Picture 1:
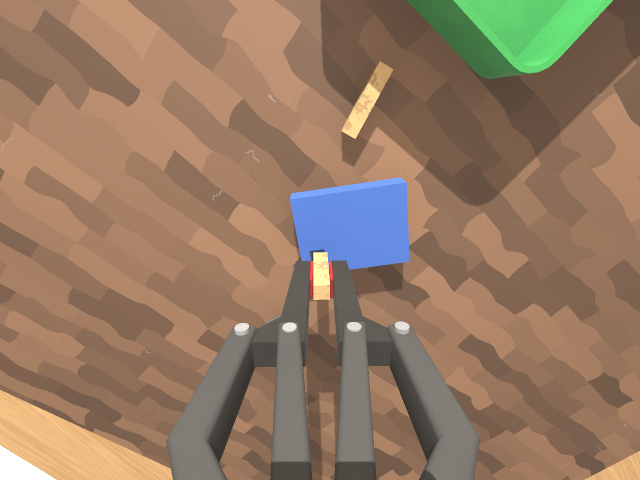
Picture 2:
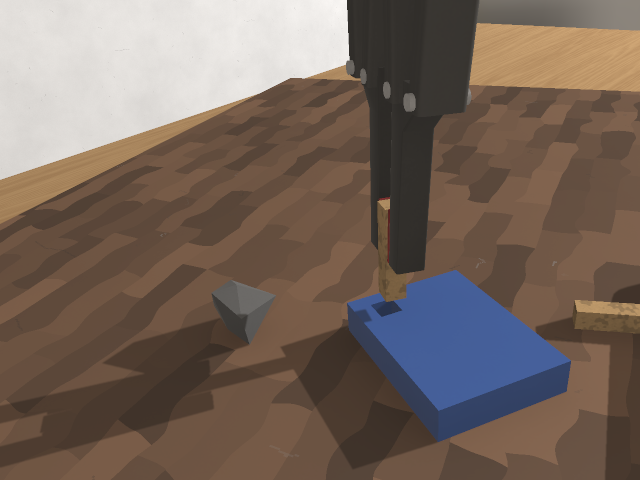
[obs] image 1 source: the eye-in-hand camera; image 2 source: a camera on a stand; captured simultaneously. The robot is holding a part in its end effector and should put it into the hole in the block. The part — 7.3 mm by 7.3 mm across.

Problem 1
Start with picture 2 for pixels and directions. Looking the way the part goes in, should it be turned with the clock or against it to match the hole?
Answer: Against it
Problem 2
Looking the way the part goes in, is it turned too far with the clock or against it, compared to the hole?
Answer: With it
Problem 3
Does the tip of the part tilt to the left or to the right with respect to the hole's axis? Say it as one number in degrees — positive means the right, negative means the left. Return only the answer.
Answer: -1.1
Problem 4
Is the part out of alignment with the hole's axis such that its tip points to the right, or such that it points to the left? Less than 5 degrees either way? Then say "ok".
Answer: ok
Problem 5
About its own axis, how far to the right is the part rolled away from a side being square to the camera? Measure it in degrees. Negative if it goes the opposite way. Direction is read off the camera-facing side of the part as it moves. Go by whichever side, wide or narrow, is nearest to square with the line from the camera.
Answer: 20.7
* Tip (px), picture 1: (320, 258)
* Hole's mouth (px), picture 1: (317, 256)
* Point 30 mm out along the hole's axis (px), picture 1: (318, 285)
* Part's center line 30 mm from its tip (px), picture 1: (321, 287)
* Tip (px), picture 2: (392, 294)
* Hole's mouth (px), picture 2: (386, 307)
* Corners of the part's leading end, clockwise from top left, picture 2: (378, 291), (398, 287), (406, 298), (386, 302)
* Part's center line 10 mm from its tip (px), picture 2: (392, 269)
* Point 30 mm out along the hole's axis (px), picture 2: (384, 232)
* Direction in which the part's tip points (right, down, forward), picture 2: [0.07, 0.88, 0.47]
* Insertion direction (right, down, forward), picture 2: [0.09, 0.87, 0.48]
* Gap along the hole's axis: 6.0 mm
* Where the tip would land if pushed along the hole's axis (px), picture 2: (392, 308)
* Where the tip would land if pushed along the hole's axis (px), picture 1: (320, 253)
